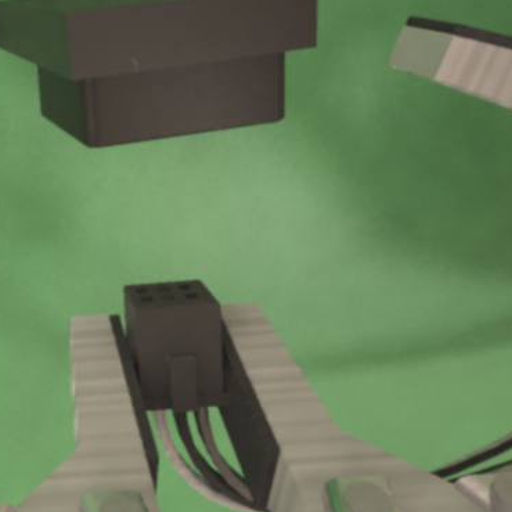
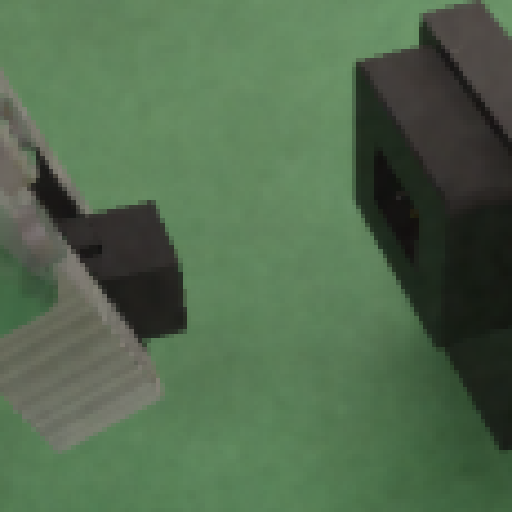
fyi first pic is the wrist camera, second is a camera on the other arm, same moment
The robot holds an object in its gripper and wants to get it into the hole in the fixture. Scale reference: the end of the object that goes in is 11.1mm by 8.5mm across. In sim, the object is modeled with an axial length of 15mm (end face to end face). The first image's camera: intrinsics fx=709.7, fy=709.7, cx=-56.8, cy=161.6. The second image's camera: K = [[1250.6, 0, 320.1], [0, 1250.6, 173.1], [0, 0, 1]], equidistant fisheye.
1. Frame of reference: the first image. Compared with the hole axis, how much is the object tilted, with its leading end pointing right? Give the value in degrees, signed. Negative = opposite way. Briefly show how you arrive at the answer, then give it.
Leading end at (169, 293)
10 mm back along its center line: (172, 359)
If it were straight, that would be at (171, 357)
The difference has a component of 0.2 px right
At about 7.43 px/mm, that's 0.2 / 7.43 = 0.0 mm
Its rear end leans asin(0.0 / 10) = 0° that way
Final answer: 0
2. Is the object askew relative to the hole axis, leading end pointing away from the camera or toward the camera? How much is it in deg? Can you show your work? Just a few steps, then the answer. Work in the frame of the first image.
Leading end at (169, 293)
10 mm back along its center line: (172, 359)
If it were straight, that would be at (171, 357)
The difference has a component of 2.1 px toward the camera
At about 3.79 px/mm, that's 2.1 / 3.79 = 0.6 mm
Its rear end leans asin(0.6 / 10) = 3° that way, so its leading end points away from the camera
Final answer: 3° away
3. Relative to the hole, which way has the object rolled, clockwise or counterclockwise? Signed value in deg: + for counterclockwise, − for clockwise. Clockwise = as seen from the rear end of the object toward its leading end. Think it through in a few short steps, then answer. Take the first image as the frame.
Across its leading end, its midline runs from (129, 296) to (210, 289)
Matched to the hole, that would run from (131, 298) to (207, 287)
So it's rolled about 9° counterclockwise
Final answer: 9
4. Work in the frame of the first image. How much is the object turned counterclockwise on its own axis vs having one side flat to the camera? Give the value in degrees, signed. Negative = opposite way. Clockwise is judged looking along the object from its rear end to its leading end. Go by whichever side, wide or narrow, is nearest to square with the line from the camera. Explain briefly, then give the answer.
Across its leading end, its midline runs from (129, 296) to (210, 289)
Square to the camera, that would run from (128, 292) to (212, 293)
So it's rolled about 14° clockwise
Final answer: -14
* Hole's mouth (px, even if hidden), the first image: (151, 118)
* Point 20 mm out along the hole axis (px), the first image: (157, 258)
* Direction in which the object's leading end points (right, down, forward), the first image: [-0.10, -0.97, -0.21]
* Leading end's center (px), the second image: (171, 264)
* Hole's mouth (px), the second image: (395, 206)
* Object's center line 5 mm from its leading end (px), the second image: (122, 275)
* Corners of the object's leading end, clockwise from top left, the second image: (154, 199), (181, 263), (189, 330), (162, 265)
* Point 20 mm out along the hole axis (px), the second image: (214, 257)
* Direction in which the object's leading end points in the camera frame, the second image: [0.94, -0.21, 0.26]
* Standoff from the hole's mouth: 24.6 mm
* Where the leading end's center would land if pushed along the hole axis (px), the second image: (399, 200)
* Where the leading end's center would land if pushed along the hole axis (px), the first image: (163, 119)
